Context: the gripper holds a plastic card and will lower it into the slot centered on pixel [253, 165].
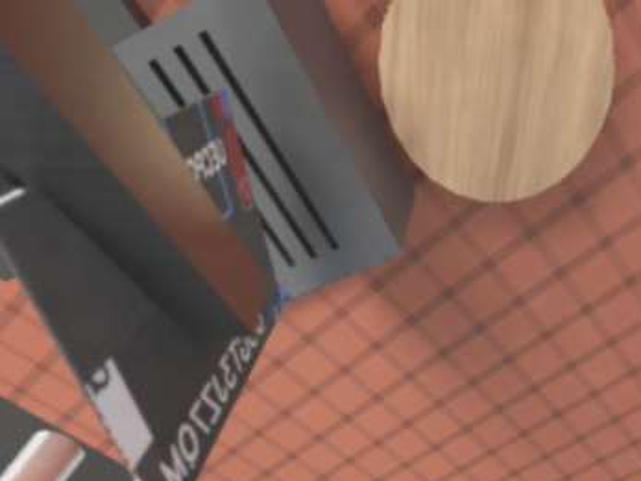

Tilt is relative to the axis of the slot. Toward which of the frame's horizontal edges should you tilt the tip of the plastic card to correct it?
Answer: Toward the top edge
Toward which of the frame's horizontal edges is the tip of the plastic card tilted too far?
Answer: Toward the bottom edge
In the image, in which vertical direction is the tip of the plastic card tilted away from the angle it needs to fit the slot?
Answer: Down
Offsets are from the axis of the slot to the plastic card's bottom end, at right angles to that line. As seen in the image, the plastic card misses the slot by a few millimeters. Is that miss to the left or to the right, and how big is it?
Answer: To the right, 2 mm
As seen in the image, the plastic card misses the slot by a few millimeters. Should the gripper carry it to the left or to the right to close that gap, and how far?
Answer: To the left, 2 mm
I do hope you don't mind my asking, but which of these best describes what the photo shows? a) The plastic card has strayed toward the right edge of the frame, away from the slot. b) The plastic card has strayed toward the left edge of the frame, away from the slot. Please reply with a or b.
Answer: a
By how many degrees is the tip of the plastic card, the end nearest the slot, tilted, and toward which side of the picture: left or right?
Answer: 2° to the left
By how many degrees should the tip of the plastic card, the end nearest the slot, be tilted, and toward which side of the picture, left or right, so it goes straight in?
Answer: 2° to the right
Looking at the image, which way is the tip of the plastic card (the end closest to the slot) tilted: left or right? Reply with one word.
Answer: left
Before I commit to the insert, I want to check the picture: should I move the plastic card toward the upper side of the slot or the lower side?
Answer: Move it toward the upper side in the picture.
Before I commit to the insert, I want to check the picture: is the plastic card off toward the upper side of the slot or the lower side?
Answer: It's off toward the lower side in the picture.
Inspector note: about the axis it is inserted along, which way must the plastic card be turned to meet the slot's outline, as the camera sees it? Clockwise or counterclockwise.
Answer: counterclockwise
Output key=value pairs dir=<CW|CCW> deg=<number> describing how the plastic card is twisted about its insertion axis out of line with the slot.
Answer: dir=CW deg=21
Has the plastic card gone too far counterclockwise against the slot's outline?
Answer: No
